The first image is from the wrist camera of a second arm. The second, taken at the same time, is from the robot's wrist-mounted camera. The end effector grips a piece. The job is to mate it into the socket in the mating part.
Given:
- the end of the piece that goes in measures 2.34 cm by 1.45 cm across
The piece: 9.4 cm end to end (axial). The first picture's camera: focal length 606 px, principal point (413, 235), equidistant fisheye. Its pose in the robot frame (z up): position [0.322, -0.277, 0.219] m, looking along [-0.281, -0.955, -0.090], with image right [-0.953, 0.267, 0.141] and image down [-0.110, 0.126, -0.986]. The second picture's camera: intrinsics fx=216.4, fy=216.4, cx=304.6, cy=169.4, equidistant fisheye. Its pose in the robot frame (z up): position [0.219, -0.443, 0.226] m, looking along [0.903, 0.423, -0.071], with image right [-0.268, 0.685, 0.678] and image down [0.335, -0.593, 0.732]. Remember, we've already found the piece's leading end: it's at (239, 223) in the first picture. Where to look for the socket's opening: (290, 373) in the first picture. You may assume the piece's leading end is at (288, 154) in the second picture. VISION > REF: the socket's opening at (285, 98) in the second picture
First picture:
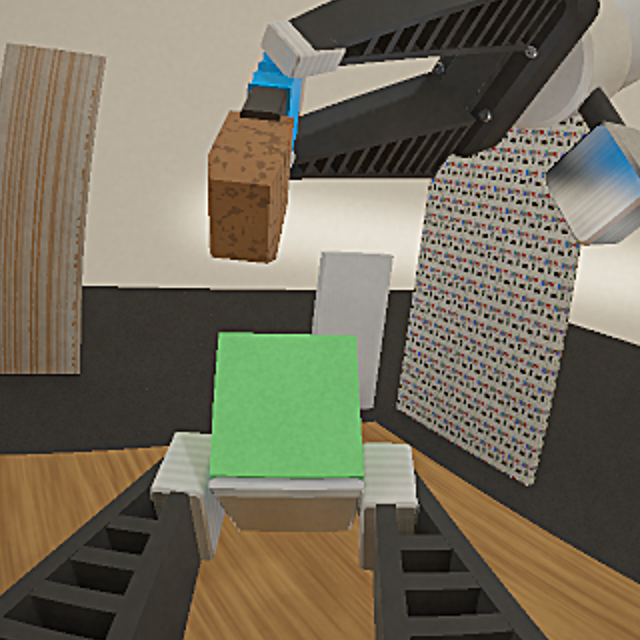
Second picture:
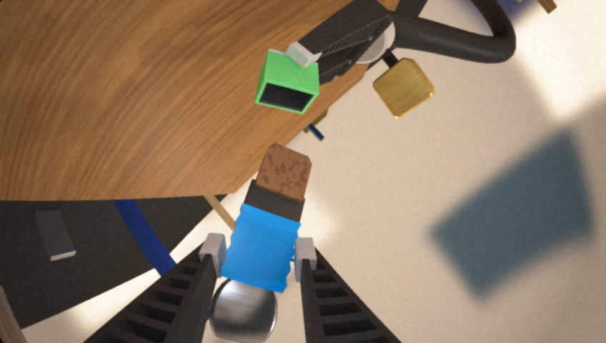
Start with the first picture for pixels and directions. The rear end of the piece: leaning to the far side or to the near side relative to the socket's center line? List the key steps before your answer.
Tip at (239, 223)
50 mm back along its center line: (274, 113)
If it were straight, that would be at (260, 68)
The difference has a component of 38.8 px to the far side
At about 3.0 px/mm, that's 38.8 / 3.0 = 12.9 mm
Its rear end leans asin(12.9 / 50) = 15° that way, so its tip points to the near side
Final answer: far side
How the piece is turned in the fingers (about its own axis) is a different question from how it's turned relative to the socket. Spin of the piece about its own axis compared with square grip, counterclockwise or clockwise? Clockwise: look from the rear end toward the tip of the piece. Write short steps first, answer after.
Across its tip, its midline runs from (210, 219) to (268, 226)
Square in the fingers, that would run from (211, 213) to (267, 232)
So it's rolled about 16° clockwise
Final answer: clockwise
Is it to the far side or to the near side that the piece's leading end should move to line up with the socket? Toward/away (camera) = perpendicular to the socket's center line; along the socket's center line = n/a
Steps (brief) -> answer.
The first picture: tip at (239, 223), socket at (290, 373)
The second picture: tip at (288, 154), socket at (285, 98)
Let g be the gap along the axis, d the offset away from the first picture's camera, and s the offset to the right in the first picture
s ≈ -11.2 mm
In the first picture it looks 28.6 mm out along the axis: 0.91 g - 0.42 d - 0.02 s = 28.6
In the second picture it looks 3.2 mm across the axis (right is positive): -0.98 d + 0.21 s = 3.2
Solving: g = 28.6 mm, d = -5.7 mm
Final answer: far side
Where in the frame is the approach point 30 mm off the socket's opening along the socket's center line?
(293, 239)
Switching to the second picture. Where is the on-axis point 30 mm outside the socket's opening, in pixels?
(283, 147)
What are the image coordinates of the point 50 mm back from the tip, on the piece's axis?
(261, 246)
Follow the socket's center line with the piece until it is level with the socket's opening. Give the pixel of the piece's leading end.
(290, 111)
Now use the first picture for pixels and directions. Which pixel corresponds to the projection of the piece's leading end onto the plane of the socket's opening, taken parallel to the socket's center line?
(226, 355)
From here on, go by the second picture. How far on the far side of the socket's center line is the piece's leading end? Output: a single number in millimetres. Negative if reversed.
12.2
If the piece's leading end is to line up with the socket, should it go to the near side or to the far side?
near side
